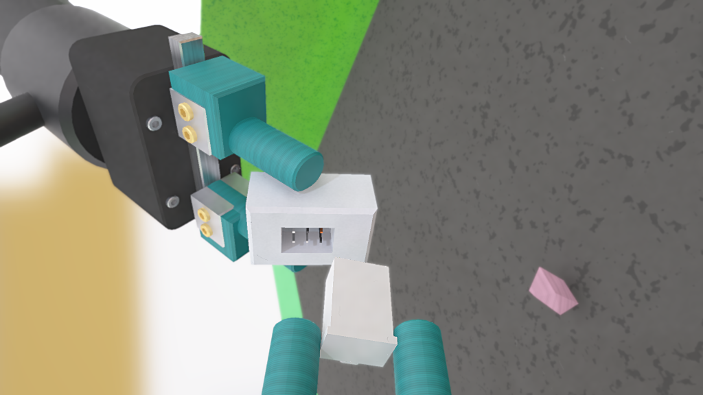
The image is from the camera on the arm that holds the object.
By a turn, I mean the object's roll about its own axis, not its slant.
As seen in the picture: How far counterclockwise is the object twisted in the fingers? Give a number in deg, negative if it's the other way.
-14

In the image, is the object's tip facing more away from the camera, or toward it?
Away
